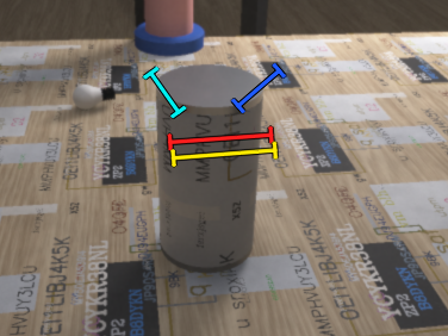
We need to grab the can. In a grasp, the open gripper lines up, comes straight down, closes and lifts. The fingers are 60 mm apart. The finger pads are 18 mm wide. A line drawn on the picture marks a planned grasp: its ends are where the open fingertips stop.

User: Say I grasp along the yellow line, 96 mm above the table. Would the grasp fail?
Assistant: Yes.
